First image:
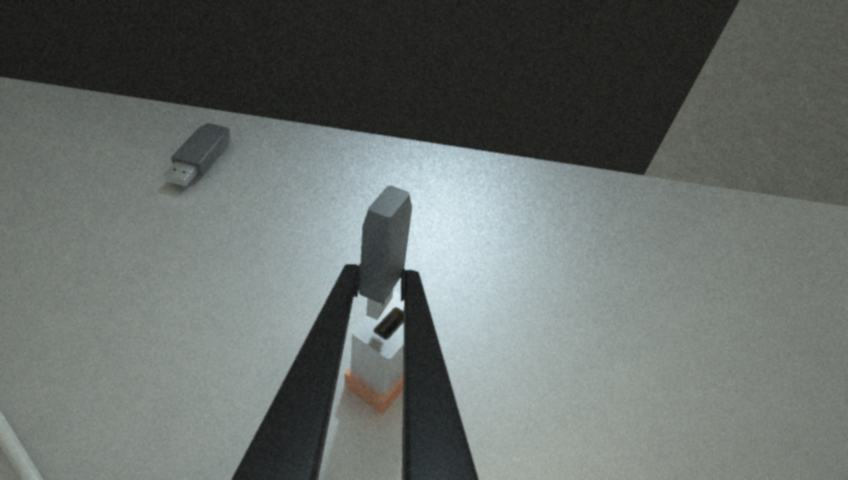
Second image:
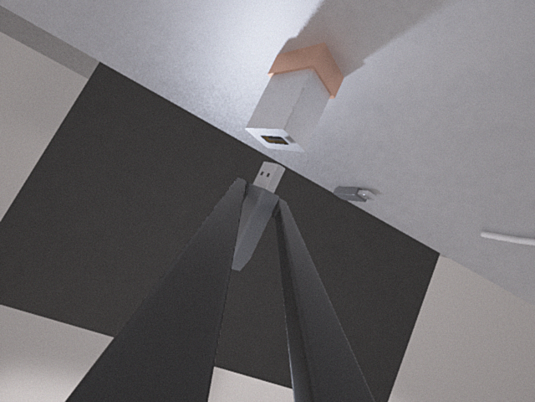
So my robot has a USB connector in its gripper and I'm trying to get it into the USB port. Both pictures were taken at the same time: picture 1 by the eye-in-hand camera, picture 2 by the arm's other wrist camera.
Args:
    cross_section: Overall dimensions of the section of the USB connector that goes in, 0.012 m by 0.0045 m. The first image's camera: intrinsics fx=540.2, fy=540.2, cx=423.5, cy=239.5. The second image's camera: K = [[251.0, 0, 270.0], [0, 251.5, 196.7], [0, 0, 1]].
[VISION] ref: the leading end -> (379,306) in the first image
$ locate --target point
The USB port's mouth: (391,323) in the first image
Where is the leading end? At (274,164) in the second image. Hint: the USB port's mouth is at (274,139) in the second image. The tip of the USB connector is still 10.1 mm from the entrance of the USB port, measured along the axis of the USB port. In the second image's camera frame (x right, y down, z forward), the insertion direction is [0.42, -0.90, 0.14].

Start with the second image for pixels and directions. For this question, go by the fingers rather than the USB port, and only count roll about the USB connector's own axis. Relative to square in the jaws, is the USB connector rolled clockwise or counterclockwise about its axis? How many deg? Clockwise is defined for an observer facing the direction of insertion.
Clockwise, 23°
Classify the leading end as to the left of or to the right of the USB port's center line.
Right
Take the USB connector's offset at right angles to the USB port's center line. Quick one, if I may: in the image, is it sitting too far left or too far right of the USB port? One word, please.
right
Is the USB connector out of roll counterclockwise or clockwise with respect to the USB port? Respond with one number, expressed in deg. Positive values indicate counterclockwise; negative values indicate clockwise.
11
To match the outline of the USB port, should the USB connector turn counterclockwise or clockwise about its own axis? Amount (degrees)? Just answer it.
Clockwise, 11°
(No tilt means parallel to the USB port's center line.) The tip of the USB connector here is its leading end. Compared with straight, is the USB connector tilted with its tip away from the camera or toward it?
It's tilted with its tip toward the camera.
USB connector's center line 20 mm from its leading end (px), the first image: (383,266)
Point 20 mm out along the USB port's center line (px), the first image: (395,289)
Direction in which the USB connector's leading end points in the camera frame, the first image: [-0.12, 0.73, 0.67]
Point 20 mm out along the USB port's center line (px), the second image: (255,179)
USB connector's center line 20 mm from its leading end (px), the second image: (254,205)
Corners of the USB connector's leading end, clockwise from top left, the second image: (263,161), (278,163), (285,168), (270,165)
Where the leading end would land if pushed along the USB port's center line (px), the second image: (283,144)
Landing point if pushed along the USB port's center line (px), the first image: (377,322)
